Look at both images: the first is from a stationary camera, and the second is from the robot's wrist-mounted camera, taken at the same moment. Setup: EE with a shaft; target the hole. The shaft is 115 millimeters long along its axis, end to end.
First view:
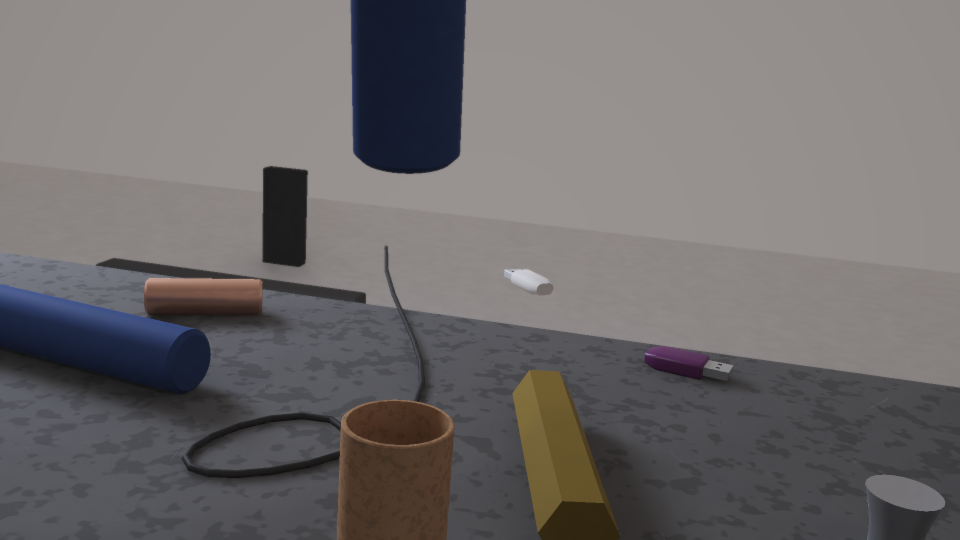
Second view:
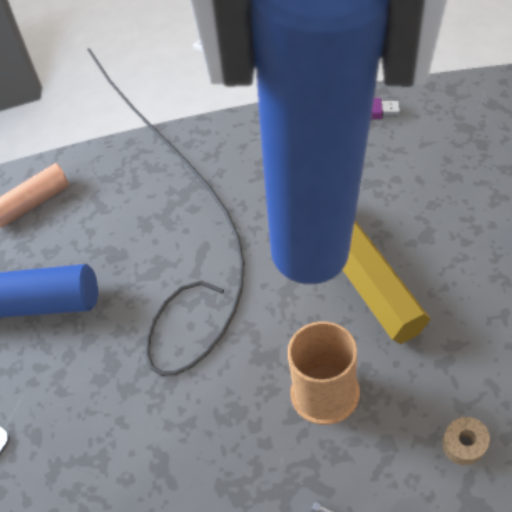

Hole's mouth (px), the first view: (398, 421)
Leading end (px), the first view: (406, 158)
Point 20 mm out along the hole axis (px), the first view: (401, 352)
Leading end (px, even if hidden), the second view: (310, 251)
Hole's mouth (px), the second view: (322, 351)
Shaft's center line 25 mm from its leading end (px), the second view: (311, 214)
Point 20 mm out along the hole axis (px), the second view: (320, 328)
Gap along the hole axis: 71.8 mm
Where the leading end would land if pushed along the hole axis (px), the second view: (318, 350)
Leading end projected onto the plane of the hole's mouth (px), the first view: (393, 419)
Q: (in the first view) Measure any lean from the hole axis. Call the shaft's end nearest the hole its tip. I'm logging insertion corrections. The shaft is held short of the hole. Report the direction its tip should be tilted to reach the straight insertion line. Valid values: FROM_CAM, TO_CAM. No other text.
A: TO_CAM
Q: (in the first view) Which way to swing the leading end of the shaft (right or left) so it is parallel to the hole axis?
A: Left
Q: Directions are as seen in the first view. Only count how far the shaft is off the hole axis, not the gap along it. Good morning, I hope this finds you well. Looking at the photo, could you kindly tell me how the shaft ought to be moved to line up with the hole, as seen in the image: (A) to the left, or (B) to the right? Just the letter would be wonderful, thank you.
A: B
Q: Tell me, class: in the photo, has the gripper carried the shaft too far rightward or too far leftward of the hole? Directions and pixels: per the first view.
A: It has carried it too far leftward.
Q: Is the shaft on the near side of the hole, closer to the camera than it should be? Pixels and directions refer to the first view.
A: No
